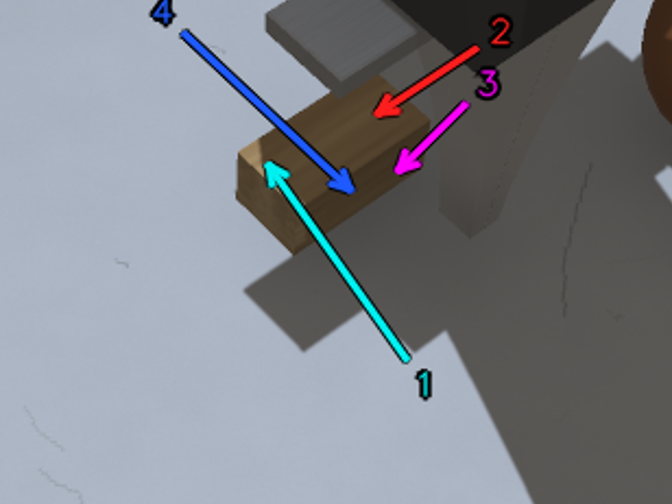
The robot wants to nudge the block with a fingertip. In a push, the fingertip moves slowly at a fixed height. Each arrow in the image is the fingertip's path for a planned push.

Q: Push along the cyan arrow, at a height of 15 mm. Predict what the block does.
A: It slides, and turns clockwise by about 40° (seen from above).
